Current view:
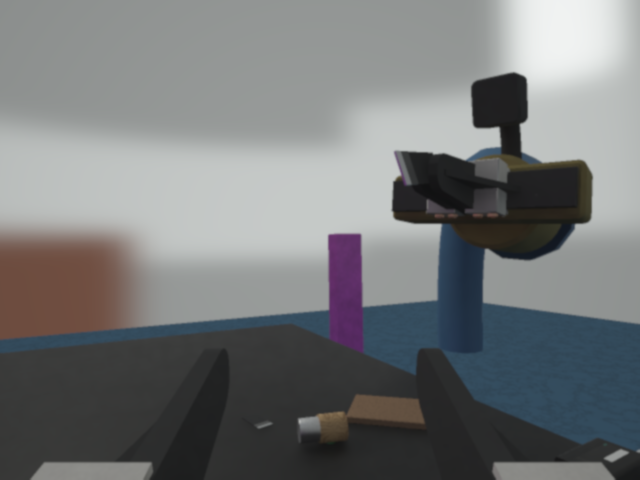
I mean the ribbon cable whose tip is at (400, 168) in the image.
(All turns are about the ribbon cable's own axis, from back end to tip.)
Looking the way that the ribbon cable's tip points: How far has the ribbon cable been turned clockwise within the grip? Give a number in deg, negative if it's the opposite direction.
18
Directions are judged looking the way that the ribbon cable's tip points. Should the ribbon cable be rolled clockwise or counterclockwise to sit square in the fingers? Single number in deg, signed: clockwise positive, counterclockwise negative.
-18
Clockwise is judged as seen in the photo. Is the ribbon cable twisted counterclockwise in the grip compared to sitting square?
Yes
